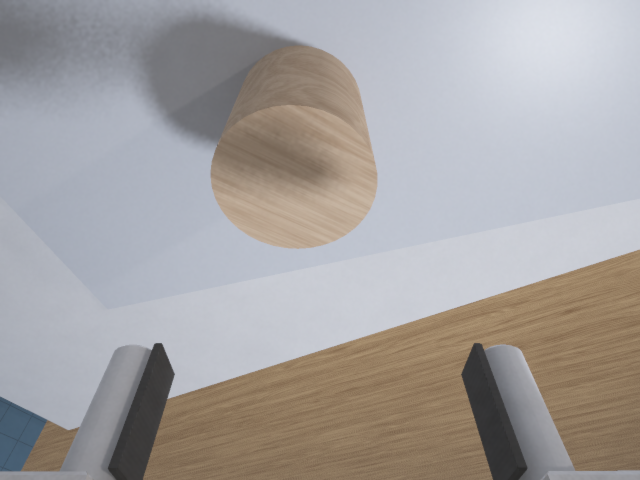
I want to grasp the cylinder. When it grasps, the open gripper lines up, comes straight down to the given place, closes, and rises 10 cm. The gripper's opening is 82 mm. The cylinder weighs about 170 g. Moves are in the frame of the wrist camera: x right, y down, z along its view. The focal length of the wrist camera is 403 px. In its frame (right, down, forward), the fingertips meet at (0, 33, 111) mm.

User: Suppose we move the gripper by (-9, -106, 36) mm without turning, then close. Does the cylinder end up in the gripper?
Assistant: No.
